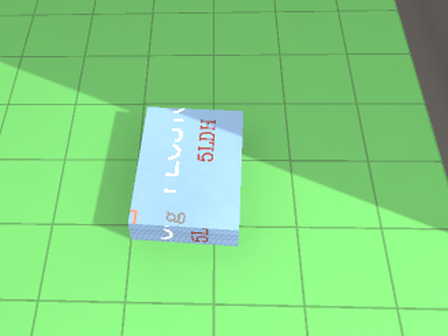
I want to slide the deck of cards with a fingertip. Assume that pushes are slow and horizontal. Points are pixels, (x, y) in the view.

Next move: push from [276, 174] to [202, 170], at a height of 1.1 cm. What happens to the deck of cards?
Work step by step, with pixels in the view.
In the view, it goes mostly left.
The center of mass is at [189, 172].
The push's line passes through the center of mass.
Pushing left, through the center of mass, slides it with almost no turn.
Answer: It slides along with almost no turn.
